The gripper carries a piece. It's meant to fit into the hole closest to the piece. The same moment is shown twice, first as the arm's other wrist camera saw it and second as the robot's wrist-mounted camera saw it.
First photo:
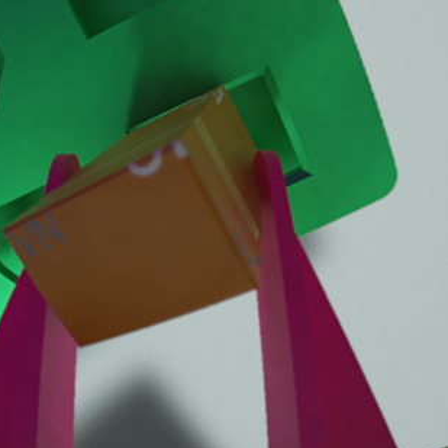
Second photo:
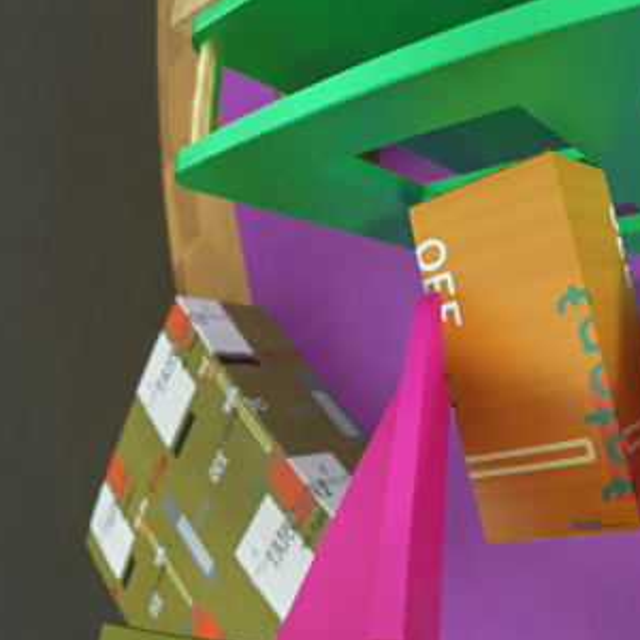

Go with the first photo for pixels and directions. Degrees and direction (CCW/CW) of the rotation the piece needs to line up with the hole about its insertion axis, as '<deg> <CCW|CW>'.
3 CW

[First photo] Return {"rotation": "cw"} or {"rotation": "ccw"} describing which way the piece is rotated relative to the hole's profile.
{"rotation": "ccw"}

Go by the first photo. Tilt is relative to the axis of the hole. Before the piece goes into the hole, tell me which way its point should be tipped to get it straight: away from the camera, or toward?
Toward

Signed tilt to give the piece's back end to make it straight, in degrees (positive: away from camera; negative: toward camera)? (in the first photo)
+5°

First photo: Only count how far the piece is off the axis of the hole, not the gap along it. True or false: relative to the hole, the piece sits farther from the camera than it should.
False

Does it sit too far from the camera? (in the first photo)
No.

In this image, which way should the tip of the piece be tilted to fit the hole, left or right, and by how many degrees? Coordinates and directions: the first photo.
Left, 8 degrees

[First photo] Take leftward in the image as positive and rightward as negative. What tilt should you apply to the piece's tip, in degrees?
8°

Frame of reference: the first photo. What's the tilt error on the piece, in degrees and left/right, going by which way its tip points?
8° right

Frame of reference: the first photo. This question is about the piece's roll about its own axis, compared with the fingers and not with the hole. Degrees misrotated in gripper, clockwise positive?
-28°

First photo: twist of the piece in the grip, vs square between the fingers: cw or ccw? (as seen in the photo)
ccw

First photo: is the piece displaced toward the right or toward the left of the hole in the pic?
toward the left

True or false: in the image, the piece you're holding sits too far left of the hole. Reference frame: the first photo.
True
